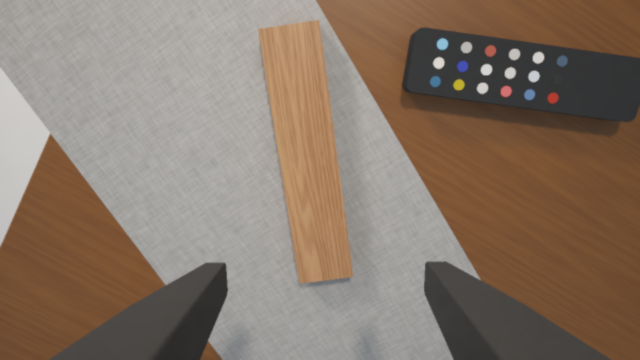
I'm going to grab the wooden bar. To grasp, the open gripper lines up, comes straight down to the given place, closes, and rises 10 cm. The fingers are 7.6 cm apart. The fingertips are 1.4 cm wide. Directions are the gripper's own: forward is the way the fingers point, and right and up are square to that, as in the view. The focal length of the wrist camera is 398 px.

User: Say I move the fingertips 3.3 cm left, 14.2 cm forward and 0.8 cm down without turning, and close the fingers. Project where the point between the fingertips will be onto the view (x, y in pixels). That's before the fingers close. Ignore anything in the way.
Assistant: (279, 203)

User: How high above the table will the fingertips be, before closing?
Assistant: 0.7 cm

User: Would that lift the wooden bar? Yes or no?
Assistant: No
